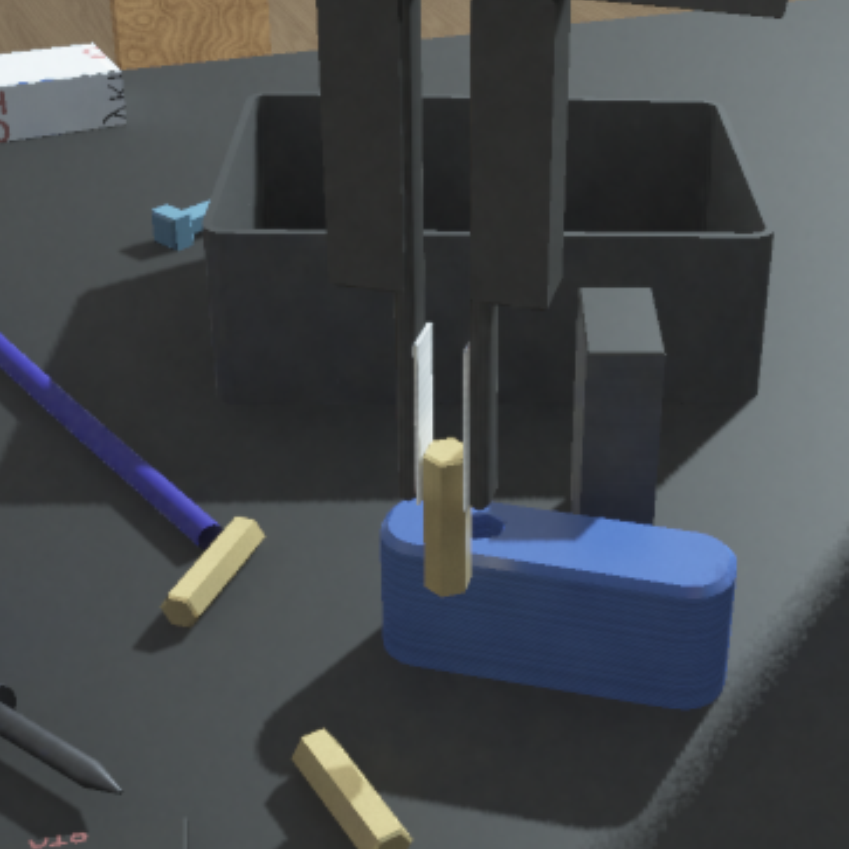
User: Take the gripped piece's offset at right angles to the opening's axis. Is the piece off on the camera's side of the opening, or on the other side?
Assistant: the camera's side
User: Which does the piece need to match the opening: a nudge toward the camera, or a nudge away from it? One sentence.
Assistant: It needs a nudge away from the camera.
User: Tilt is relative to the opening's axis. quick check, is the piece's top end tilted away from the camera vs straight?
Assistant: no
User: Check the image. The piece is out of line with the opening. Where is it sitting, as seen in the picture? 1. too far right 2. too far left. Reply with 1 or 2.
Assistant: 2
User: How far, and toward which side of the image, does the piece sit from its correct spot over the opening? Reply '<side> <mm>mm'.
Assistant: left 7mm
